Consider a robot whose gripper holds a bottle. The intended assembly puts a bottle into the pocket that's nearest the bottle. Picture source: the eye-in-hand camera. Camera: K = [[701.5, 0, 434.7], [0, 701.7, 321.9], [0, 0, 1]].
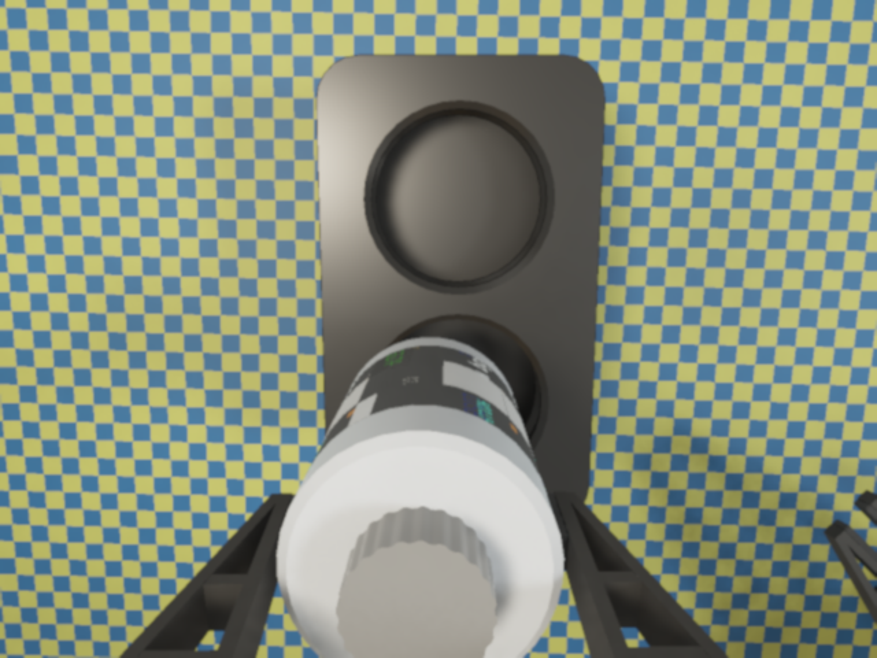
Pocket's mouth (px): (457, 404)
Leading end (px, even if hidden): (430, 420)
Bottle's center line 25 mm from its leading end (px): (428, 451)
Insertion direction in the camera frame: [0.02, -0.17, 0.98]
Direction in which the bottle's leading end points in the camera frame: [0.02, -0.17, 0.98]
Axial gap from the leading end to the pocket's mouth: 1.59 cm
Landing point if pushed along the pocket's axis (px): (431, 404)
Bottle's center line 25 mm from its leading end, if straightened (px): (428, 451)
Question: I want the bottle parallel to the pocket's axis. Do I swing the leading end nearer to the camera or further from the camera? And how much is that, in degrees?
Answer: 0.0°
